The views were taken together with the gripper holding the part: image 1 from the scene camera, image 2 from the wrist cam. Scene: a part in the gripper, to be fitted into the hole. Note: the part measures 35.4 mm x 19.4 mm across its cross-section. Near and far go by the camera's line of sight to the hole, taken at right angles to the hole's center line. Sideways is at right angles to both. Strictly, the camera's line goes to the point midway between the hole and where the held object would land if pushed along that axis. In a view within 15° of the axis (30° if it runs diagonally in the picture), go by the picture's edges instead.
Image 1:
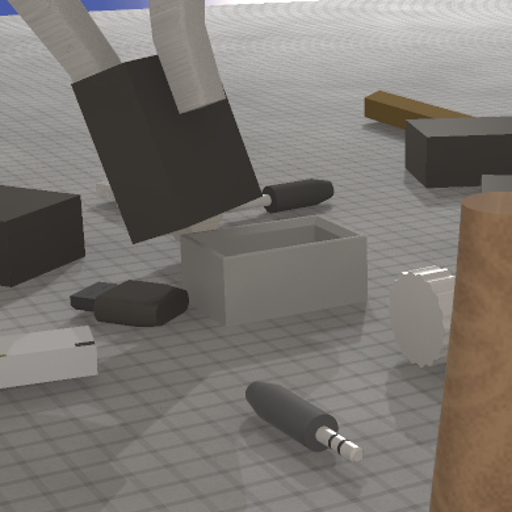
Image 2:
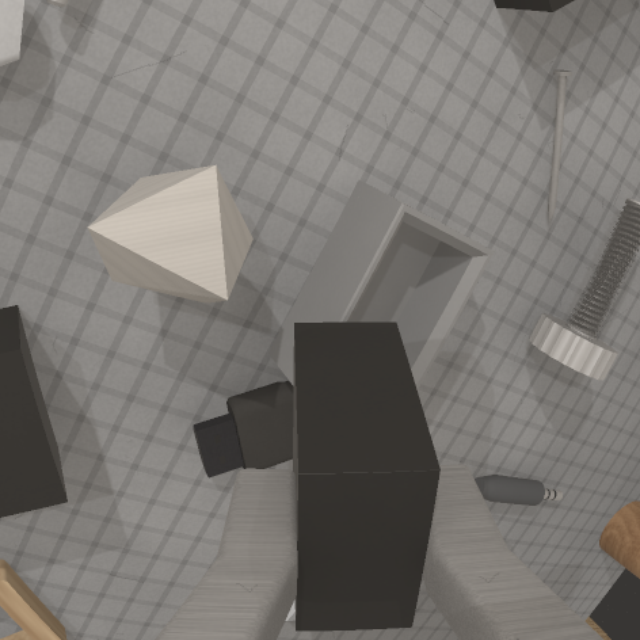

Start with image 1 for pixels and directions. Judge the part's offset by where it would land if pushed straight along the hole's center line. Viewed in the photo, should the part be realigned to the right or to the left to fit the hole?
Right
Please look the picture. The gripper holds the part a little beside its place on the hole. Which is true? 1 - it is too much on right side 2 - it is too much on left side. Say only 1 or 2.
2
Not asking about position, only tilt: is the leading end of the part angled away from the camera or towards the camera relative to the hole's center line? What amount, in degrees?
Towards, 11°
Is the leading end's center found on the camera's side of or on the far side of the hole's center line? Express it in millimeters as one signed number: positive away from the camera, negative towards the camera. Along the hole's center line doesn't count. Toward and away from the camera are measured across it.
-0.8
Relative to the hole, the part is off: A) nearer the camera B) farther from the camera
A
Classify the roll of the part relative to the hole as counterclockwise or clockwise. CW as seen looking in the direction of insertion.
Counterclockwise
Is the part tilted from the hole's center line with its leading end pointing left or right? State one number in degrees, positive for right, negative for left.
18
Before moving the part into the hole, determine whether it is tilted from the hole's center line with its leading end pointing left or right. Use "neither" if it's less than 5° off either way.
Right
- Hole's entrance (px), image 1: [273, 234]
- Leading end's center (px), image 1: [199, 219]
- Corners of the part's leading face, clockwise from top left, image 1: [132, 244], [211, 212], [263, 196], [186, 227]
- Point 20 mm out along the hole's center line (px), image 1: [271, 163]
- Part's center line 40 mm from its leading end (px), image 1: [146, 77]
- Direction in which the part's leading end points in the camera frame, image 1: [0.32, 0.92, 0.21]
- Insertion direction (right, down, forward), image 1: [-0.01, 0.93, 0.36]
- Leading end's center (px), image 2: [341, 399]
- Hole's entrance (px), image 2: [402, 322]
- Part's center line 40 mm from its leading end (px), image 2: [359, 542]
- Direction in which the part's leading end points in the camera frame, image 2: [0.00, -0.36, 0.93]
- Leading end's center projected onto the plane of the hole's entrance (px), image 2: [331, 388]
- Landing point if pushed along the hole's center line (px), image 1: [200, 237]
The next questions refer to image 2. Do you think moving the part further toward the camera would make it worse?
Yes
